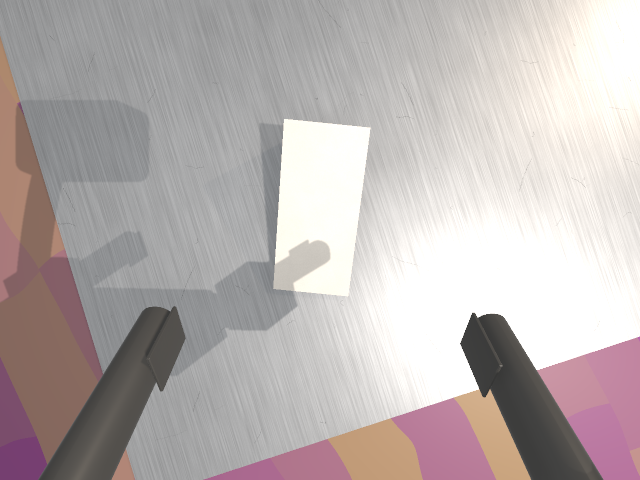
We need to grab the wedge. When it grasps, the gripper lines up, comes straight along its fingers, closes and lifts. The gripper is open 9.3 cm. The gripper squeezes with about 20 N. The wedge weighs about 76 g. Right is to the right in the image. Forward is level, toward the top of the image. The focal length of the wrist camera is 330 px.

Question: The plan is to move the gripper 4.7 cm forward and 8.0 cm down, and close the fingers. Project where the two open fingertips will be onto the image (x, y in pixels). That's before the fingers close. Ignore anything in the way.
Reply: [239, 208] and [401, 211]

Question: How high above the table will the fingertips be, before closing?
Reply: 2.5 cm

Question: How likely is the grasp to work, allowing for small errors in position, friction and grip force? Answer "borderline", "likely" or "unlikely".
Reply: unlikely
